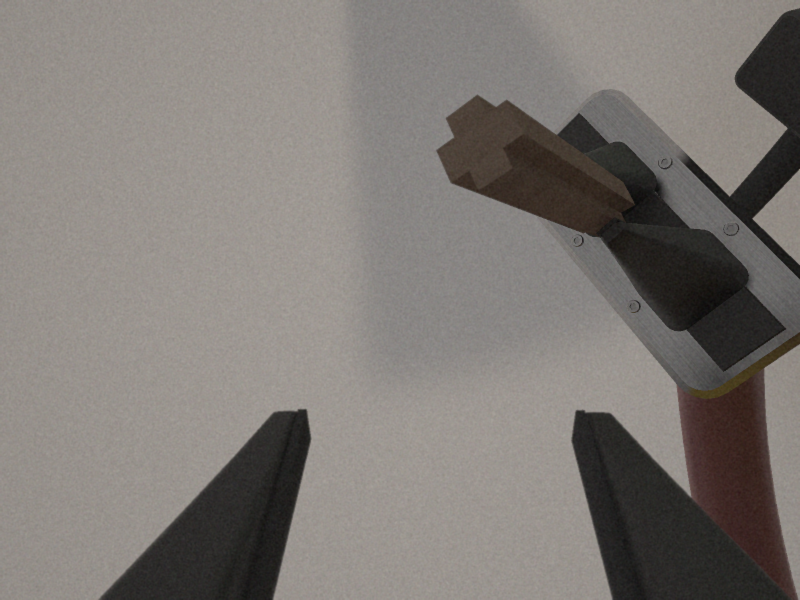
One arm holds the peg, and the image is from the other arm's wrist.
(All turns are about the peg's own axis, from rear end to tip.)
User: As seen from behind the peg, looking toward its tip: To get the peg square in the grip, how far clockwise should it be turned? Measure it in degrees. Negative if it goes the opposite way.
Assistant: 14
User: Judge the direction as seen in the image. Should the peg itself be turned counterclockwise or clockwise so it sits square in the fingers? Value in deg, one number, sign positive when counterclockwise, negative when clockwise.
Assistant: 14
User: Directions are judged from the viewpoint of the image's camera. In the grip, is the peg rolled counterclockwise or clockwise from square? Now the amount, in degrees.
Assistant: Clockwise, 14°
